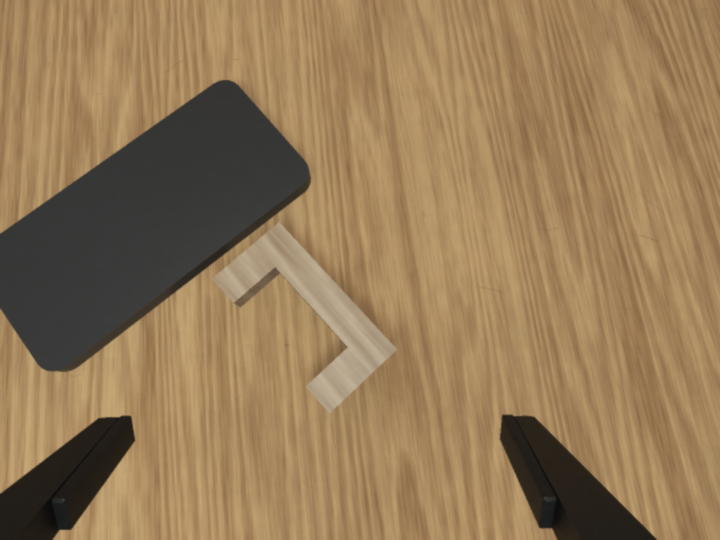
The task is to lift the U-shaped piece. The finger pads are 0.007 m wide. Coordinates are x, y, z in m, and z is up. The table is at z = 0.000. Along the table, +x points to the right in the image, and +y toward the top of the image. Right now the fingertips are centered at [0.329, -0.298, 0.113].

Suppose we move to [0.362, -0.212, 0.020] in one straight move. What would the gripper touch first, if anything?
Nothing

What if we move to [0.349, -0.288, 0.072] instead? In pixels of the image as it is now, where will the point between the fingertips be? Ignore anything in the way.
[393, 380]

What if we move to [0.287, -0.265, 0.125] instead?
[121, 272]

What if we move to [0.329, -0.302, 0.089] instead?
[324, 433]

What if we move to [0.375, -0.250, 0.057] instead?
[462, 272]

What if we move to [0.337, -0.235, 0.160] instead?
[355, 40]

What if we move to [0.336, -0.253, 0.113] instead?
[353, 235]

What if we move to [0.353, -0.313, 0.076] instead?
[410, 471]
